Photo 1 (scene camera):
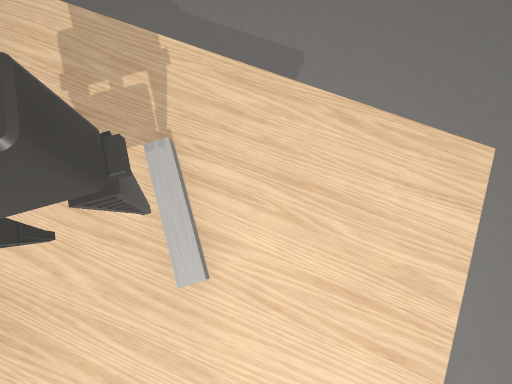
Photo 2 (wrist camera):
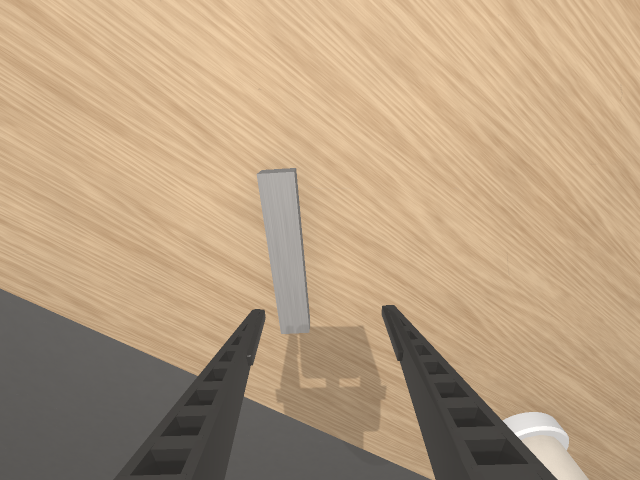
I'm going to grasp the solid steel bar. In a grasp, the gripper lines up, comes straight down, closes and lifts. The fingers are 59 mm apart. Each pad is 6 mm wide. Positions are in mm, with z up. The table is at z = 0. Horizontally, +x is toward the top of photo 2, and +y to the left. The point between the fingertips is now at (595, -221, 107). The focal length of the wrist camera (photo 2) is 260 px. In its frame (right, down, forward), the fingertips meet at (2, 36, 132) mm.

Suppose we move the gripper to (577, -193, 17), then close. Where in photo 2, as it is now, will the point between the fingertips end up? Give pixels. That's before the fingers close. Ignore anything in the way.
(287, 260)

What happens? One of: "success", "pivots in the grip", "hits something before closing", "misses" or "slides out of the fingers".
success
